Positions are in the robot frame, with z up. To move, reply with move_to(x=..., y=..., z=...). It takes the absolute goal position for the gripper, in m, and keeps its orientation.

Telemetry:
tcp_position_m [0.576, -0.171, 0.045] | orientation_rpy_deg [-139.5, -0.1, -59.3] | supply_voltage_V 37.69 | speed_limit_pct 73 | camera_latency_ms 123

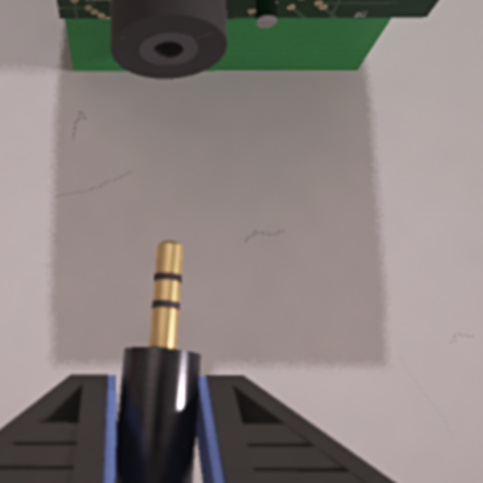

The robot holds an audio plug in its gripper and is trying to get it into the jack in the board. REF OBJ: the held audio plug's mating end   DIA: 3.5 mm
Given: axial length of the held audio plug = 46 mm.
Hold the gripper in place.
move_to(x=0.576, y=-0.171, z=0.045)
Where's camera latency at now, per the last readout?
123 ms
